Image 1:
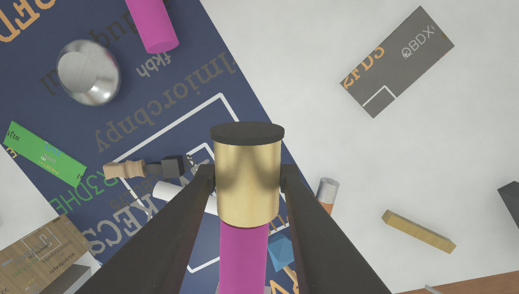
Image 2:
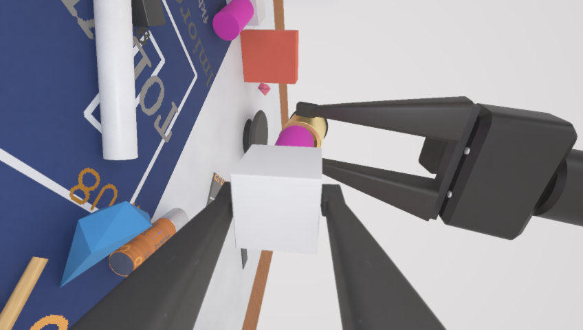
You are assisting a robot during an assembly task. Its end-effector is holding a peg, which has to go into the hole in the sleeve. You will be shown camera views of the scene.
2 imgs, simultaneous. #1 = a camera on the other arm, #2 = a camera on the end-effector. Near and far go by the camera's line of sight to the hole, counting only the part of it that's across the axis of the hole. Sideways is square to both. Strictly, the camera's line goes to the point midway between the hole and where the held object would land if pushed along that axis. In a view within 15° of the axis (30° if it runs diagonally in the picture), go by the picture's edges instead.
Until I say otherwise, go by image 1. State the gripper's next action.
Swing the peg's rear end 3.1 degrees right and 5.9 degrees farther from the camera, pivoting on its tip. Shift the peg 2 mm right and 2 mm closer to the camera. Then guide it straight in.
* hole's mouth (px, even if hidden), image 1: (248, 208)
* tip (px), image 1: (245, 216)
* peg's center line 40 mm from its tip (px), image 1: (242, 277)
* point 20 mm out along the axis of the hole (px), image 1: (248, 238)
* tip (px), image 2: (295, 143)
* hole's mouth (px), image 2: (299, 143)
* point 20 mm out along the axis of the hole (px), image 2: (294, 152)
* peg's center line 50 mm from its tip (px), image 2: (288, 169)
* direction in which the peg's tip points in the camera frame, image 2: [0.10, -0.37, 0.92]
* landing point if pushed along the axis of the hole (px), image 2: (297, 140)
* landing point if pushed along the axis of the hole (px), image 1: (245, 207)
